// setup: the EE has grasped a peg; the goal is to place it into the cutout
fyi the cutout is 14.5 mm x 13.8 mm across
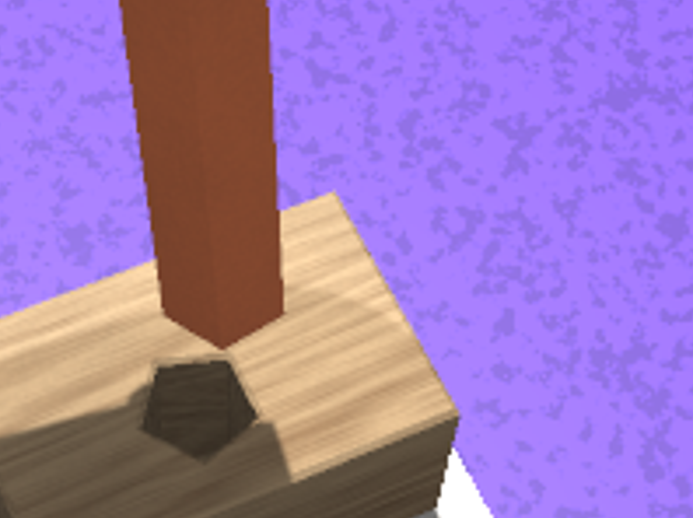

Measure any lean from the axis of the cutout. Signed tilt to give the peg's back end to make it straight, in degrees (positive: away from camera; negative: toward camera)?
-7.5°

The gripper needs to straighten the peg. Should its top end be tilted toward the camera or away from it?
toward

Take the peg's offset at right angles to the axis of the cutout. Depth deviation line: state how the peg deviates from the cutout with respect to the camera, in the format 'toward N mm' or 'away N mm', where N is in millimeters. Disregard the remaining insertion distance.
toward 1 mm

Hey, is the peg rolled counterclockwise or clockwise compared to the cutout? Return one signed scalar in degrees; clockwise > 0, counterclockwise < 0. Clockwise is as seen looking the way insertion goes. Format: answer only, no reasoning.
8.4

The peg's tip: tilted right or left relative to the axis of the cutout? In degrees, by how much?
3.5° right

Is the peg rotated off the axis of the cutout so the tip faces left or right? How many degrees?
3.5° right
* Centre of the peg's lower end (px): (224, 299)
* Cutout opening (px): (197, 403)
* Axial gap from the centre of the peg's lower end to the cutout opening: 25 mm
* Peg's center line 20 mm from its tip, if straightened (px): (224, 191)
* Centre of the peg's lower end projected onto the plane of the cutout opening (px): (224, 411)
